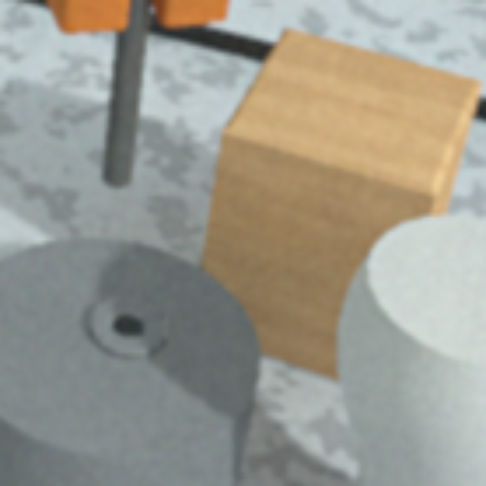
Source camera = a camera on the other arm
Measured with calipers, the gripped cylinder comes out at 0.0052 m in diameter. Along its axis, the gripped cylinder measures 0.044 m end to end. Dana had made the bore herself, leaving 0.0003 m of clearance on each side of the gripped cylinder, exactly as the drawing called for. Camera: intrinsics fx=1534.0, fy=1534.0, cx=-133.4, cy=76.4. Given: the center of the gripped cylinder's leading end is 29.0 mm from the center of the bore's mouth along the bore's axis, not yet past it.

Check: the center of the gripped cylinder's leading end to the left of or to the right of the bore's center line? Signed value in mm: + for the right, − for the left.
-5.0

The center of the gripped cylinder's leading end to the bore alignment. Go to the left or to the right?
Right

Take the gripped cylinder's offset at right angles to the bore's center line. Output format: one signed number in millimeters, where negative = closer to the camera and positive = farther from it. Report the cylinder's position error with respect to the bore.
4.3

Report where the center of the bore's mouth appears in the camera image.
(128, 324)

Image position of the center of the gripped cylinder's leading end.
(116, 181)

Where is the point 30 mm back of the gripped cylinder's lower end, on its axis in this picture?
(131, 35)

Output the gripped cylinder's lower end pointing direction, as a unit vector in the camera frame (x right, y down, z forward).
[0.01, 0.82, 0.57]

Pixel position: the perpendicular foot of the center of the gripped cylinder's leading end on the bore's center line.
(143, 201)

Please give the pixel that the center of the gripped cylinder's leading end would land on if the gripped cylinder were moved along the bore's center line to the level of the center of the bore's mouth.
(103, 303)
